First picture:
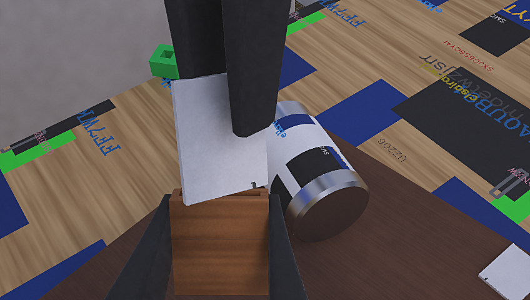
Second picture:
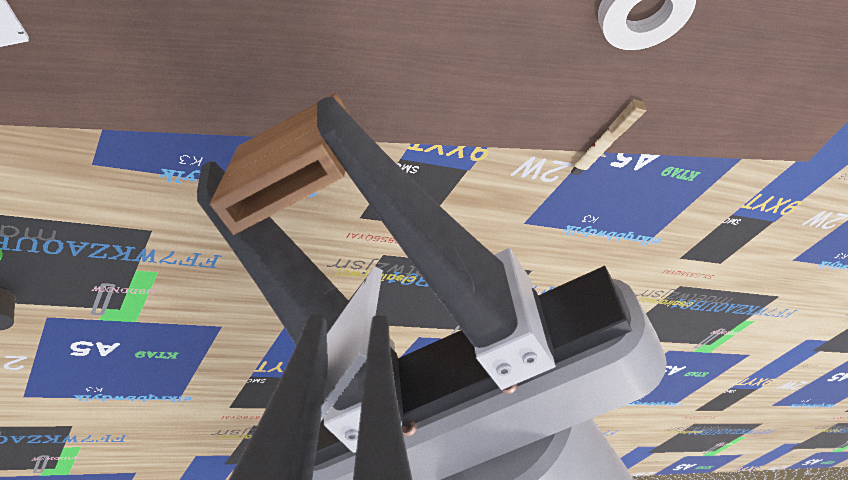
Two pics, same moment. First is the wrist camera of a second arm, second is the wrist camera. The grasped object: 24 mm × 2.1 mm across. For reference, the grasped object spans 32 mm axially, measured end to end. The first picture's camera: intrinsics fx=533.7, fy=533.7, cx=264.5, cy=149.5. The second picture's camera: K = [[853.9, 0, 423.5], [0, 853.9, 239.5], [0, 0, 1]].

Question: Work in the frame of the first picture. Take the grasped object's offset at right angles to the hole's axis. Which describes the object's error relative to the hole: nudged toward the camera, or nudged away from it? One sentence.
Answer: It's nudged toward the camera.

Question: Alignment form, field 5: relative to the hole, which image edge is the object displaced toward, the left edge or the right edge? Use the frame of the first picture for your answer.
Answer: Right edge

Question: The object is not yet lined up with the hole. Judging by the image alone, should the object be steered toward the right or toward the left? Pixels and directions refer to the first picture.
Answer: Toward the left

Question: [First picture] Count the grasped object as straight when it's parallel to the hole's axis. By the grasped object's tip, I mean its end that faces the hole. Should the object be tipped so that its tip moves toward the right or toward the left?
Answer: Its tip should move toward the left.

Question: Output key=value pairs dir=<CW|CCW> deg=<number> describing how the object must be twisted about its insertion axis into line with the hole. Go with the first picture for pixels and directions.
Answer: dir=CW deg=29

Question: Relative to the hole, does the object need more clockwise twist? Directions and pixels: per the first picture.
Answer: Yes.

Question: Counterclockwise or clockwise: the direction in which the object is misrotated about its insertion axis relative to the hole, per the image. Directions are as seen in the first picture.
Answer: counterclockwise

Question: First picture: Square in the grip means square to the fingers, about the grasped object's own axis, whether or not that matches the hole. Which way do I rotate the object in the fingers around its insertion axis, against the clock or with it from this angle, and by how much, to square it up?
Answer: Against the clock, 30°

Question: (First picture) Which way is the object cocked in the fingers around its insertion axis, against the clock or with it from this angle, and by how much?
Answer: With the clock, 30°

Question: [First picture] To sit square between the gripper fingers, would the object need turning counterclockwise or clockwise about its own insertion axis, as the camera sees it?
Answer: Counterclockwise
